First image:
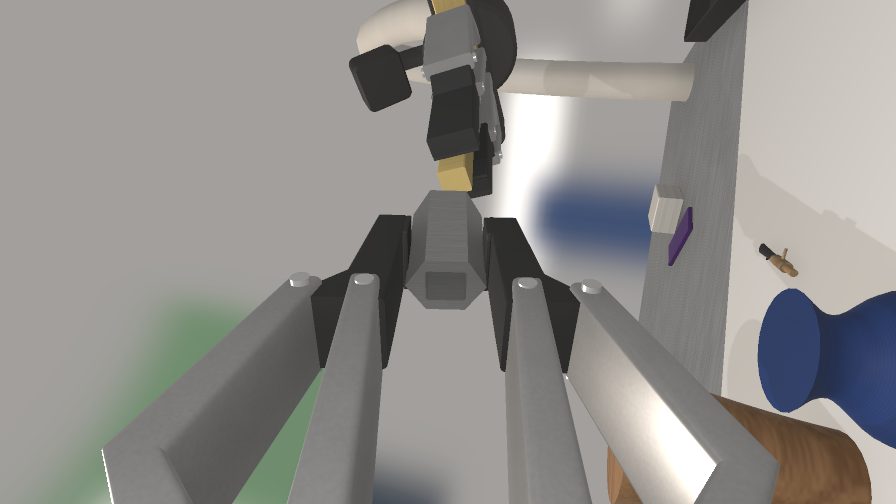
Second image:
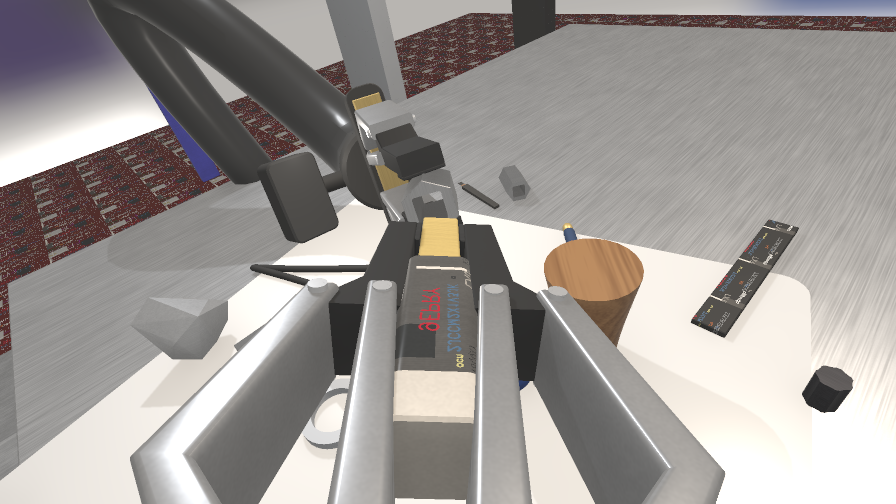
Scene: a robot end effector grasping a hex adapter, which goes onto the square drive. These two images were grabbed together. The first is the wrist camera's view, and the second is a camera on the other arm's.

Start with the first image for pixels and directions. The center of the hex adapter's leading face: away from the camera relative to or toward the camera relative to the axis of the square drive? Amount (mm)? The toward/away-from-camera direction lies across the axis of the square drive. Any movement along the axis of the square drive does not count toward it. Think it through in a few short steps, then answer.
The first image: leading end at (447, 214), square drive at (454, 181)
The second image: leading end at (430, 208), square drive at (440, 233)
Let g be the gap along the axis, d the offset away from the first image's camera, and s the offset to the right in the first image
s ≈ -1.6 mm
In the first image it looks 12.5 mm out along the axis: 0.57 g + 0.82 d + 0.01 s = 12.5
In the second image it looks -4.7 mm across the axis (right is positive): 0.93 d + 0.37 s = -4.7
Solving: g = 28.3 mm, d = -4.4 mm
=> 4.4 mm toward

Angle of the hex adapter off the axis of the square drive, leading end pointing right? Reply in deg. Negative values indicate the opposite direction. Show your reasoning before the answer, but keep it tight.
Leading end at (447, 214)
30 mm back along its center line: (446, 270)
If it were straight, that would be at (441, 271)
The difference has a component of 4.3 px right
At about 3.04 px/mm, that's 4.3 / 3.04 = 1.4 mm
Its back end leans asin(1.4 / 30) = 3° that way, so its leading end points left
=> -3

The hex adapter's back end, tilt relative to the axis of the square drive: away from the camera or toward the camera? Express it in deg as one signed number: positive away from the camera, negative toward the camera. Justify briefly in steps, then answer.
If it were straight, the hex adapter would be seen about 39° from end-on
It's seen about 38° from end-on
Its back end leans 39 - 38 = 1° toward the camera, so its leading end points away from the camera
=> -1

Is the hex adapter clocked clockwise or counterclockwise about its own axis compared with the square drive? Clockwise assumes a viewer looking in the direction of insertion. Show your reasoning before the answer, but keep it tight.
Across its leading end, its midline runs from (415, 213) to (479, 215)
Matched to the square drive, that would run from (417, 221) to (478, 207)
So it's rolled about 19° clockwise
=> clockwise
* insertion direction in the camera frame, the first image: [0.06, -0.69, 0.72]
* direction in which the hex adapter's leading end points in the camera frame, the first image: [0.01, -0.68, 0.73]
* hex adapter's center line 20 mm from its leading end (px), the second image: (431, 197)
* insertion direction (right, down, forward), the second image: [0.00, 0.42, -0.91]
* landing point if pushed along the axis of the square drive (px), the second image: (427, 233)
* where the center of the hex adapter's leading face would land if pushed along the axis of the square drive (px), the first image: (451, 172)
